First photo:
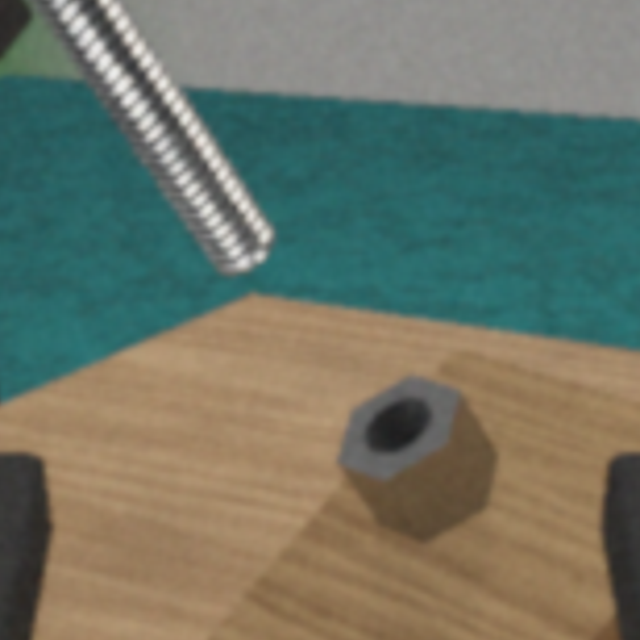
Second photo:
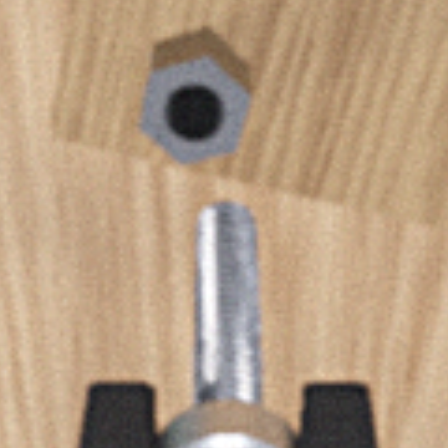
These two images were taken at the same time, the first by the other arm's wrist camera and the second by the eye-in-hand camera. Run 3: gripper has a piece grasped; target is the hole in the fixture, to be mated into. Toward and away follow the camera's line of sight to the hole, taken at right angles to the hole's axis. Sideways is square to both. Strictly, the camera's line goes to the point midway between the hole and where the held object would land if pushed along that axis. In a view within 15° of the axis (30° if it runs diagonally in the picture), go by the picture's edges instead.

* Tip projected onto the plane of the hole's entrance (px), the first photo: [381, 456]
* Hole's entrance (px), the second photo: [194, 113]
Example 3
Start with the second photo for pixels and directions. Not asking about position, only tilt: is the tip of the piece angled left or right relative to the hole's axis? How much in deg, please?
0.3° left
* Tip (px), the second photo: [226, 225]
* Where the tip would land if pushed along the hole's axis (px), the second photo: [227, 112]
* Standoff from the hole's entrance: 35.7 mm
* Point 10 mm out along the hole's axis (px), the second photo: [193, 141]
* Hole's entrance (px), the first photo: [397, 425]
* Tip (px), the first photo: [246, 250]
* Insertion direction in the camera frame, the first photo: [0.45, 0.61, 0.65]
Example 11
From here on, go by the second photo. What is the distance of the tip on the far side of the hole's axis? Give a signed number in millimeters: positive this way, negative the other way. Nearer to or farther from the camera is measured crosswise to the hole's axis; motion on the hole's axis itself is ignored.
-0.3
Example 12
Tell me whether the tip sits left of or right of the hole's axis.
Right
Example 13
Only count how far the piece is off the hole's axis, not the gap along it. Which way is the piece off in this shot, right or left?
It's off to the right.
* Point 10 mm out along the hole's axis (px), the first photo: [363, 372]
